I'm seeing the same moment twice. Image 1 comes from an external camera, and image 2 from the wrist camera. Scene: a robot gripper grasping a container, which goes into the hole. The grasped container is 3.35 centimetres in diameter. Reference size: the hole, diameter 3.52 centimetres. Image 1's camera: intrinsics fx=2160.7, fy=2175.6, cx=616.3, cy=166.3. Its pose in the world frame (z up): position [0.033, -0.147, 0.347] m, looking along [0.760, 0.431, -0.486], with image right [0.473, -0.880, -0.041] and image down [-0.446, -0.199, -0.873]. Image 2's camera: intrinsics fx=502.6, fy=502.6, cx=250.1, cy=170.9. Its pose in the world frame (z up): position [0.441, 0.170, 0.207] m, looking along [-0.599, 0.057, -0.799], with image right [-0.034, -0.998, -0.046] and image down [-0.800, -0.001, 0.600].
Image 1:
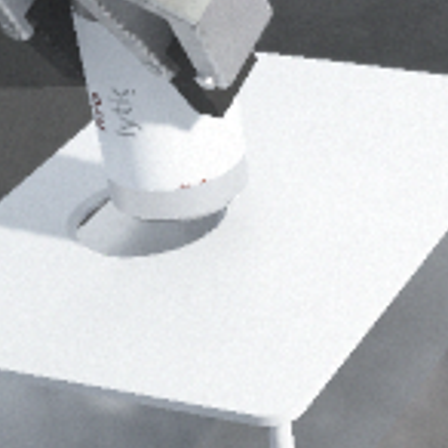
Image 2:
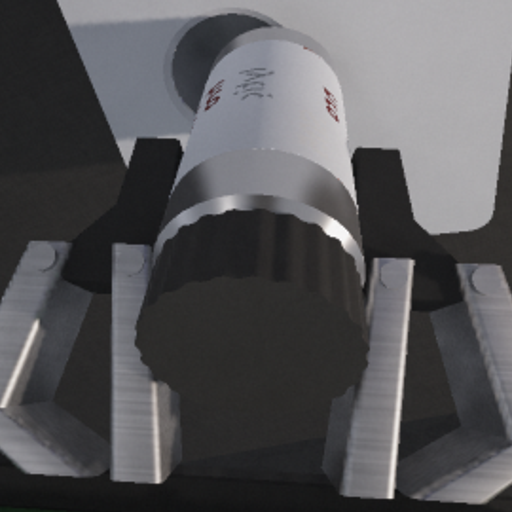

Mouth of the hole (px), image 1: [147, 215]
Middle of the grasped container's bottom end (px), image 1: [181, 192]
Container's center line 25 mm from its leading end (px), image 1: [164, 100]
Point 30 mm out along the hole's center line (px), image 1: [128, 107]
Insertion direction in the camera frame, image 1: [0.04, 0.87, 0.49]
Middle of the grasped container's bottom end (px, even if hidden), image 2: [274, 86]
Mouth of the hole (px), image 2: [234, 78]
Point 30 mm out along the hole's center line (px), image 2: [224, 137]
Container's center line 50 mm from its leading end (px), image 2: [262, 217]
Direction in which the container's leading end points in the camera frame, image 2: [0.08, -0.60, 0.79]
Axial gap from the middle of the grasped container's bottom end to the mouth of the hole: 8.3 mm
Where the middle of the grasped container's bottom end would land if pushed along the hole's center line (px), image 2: [274, 72]
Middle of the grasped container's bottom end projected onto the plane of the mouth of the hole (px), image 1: [186, 221]
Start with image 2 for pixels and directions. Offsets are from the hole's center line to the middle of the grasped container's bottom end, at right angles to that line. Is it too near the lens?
Yes
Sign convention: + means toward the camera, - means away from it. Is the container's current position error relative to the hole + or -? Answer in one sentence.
The error is +.
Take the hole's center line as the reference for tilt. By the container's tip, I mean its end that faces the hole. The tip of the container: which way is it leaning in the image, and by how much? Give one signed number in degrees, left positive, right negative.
-1.9°
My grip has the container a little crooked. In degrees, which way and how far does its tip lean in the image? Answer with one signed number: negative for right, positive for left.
-1.9°
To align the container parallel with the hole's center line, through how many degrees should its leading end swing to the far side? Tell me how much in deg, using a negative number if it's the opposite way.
+0.4
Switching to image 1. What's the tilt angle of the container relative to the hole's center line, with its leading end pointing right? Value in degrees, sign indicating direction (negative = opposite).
+1.5
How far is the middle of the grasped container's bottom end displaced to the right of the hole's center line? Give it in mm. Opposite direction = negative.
+9.1
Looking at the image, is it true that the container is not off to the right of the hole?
No
